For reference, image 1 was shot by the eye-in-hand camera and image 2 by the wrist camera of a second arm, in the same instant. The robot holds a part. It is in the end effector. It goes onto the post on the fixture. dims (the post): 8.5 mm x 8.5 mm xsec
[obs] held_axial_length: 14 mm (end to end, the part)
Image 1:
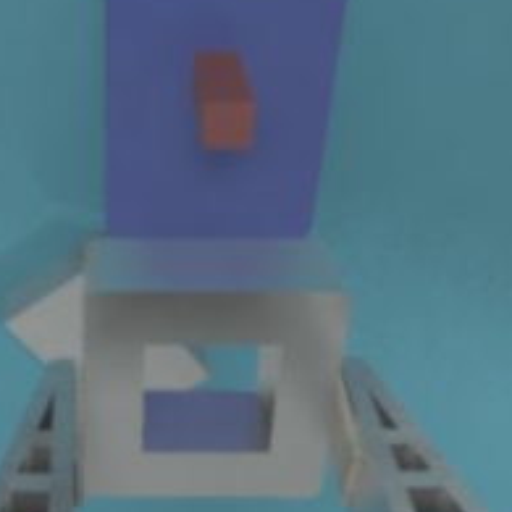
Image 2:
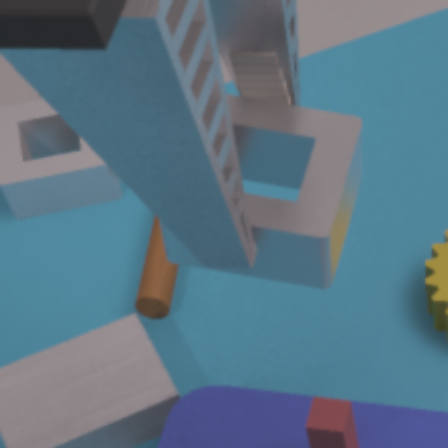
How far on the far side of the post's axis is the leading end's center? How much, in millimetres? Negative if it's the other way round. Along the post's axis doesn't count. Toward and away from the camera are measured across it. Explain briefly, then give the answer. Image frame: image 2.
Image 2: leading end at (267, 216), post at (328, 413)
Image 1: leading end at (200, 341), post at (227, 125)
Let g be the gap along the axis, d the offset away from image 2's camera, and s the offset to the right in image 2
s ≈ -3.8 mm
In image 2 it looks 38.9 mm out along the axis: 0.59 g + 0.8 d + 0.01 s = 38.9
In image 1 it looks -10.7 mm across the axis (right is positive): -1.0 d - 0.07 s = -10.7
Solving: g = 51.1 mm, d = 11.0 mm
Answer: 11.0
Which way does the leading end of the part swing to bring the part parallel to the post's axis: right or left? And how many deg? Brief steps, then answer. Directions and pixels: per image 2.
Leading end at (267, 216)
10 mm back along its center line: (263, 177)
If it were straight, that would be at (258, 177)
The difference has a component of 5.0 px right
At about 5.46 px/mm, that's 5.0 / 5.46 = 0.9 mm
Its tail end leans asin(0.9 / 10) = 5° that way, so its leading end points left
Answer: 5° right
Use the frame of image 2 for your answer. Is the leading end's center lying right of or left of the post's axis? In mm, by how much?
3.8 mm left
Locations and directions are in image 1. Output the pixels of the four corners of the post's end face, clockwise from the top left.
(204, 102), (254, 102), (249, 148), (201, 148)
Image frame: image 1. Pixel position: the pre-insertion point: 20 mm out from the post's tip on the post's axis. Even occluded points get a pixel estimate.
(242, 181)
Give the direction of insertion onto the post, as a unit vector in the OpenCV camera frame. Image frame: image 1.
[-0.02, -0.61, 0.79]
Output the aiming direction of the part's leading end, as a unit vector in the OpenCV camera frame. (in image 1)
[0.00, -0.54, 0.84]
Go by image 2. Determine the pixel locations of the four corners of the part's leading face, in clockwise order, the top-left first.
(208, 145), (363, 172), (330, 291), (164, 262)
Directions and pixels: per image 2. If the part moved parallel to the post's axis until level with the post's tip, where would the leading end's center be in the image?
(303, 378)
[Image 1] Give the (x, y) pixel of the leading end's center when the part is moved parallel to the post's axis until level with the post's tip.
(174, 165)
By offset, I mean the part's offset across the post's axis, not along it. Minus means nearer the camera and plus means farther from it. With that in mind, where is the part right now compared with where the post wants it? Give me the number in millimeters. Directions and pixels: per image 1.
+5.3 mm
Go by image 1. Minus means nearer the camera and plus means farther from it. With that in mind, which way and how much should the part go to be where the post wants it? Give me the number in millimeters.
-5.3 mm
